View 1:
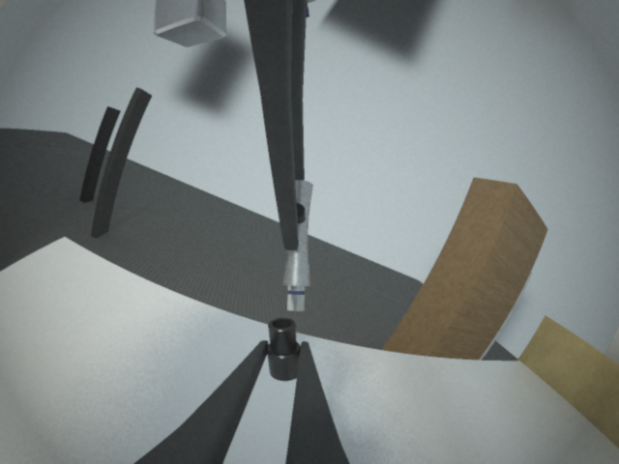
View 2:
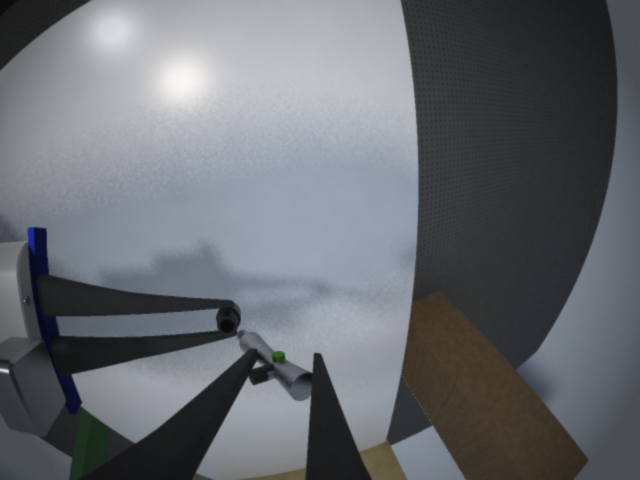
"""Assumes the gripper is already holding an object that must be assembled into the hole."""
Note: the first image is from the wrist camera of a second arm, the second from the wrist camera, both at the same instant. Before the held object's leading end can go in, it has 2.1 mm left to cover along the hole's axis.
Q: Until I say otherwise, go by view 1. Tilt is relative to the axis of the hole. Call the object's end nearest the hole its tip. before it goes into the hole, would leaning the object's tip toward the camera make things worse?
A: yes

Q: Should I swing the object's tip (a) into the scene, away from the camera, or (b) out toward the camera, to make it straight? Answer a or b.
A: a

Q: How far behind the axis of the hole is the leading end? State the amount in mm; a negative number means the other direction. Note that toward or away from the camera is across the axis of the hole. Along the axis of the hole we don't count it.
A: 6.5

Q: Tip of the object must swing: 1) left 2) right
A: 2

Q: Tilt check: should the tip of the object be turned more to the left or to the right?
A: right
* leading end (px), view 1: [295, 310]
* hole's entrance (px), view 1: [281, 323]
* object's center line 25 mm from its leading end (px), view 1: [297, 247]
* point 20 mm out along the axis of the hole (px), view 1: [278, 273]
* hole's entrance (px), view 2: [227, 326]
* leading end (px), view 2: [242, 335]
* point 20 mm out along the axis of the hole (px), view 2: [225, 341]
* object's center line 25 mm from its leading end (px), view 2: [265, 356]
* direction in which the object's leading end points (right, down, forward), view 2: [-0.62, -0.03, 0.78]
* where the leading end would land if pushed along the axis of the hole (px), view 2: [242, 334]
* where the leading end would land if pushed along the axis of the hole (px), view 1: [296, 314]
